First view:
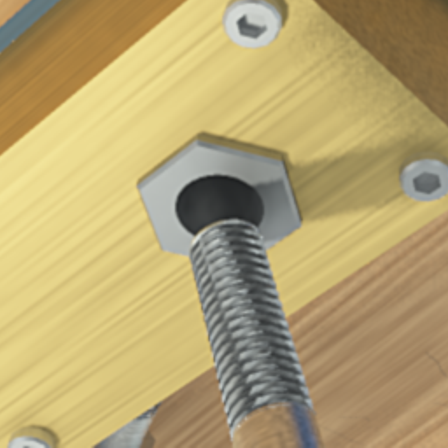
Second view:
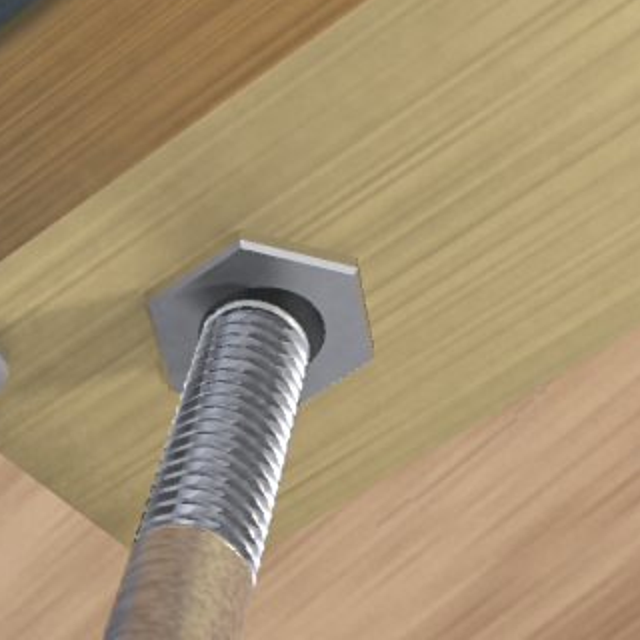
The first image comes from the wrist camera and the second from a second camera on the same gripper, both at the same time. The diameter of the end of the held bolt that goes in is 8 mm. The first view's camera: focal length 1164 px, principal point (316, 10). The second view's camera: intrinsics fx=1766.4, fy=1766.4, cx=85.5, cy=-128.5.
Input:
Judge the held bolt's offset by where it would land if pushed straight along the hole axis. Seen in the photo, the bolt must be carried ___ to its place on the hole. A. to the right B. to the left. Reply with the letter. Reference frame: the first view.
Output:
B

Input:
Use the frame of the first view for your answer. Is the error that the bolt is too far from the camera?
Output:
Yes

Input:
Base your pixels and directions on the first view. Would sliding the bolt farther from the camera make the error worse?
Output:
Yes

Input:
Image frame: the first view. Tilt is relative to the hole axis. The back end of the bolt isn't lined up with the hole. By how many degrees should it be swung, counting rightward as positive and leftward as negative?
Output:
-15.9°

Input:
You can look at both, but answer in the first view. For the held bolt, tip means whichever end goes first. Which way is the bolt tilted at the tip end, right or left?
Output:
Left

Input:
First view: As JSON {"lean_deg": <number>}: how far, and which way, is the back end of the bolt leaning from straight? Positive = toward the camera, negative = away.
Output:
{"lean_deg": -4.0}

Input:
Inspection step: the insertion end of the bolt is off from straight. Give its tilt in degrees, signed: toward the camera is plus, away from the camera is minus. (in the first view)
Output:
4.0°
